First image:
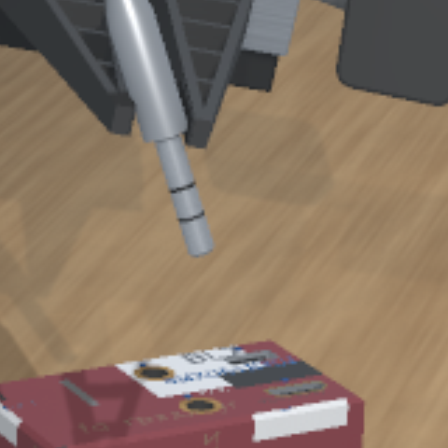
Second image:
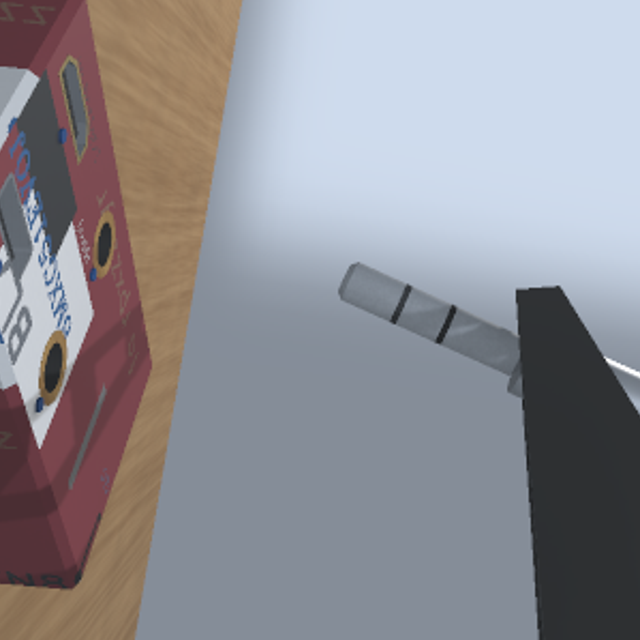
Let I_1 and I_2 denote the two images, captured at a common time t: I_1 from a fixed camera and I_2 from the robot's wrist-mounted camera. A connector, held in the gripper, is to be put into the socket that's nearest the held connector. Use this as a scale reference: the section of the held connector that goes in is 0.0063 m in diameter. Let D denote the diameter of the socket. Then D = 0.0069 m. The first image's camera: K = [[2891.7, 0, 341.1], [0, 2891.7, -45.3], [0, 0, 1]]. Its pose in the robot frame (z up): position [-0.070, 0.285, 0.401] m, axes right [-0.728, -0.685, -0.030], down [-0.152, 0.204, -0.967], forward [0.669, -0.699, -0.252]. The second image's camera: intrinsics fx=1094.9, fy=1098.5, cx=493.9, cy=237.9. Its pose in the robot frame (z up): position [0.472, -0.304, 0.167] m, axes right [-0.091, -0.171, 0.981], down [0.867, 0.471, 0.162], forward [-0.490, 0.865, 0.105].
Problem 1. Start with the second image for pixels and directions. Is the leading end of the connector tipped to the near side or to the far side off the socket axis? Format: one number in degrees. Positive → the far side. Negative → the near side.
-3

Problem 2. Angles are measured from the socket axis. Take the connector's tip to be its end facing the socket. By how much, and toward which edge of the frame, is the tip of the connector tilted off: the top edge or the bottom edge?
19° toward the top edge

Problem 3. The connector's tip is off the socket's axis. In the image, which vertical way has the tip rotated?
Up

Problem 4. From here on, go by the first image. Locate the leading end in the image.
(202, 253)

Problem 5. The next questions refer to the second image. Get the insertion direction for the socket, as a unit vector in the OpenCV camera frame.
[-0.99, -0.10, -0.05]

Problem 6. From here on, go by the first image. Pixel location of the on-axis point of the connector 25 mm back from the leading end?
(172, 153)

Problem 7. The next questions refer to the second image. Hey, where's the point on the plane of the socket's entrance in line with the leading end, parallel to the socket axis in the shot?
(99, 253)

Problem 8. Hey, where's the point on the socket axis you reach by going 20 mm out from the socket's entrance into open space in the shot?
(235, 258)

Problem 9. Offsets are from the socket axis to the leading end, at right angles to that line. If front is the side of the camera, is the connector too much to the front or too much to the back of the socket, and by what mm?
Too much to the front, 2 mm.

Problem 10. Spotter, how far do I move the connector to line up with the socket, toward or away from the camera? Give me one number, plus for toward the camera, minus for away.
-2 mm

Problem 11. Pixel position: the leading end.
(344, 278)

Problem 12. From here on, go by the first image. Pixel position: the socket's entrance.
(200, 405)

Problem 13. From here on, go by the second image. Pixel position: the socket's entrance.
(104, 244)

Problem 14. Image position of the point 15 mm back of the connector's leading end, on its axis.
(433, 319)

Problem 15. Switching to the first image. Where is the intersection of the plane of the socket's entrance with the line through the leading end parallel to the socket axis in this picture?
(197, 402)
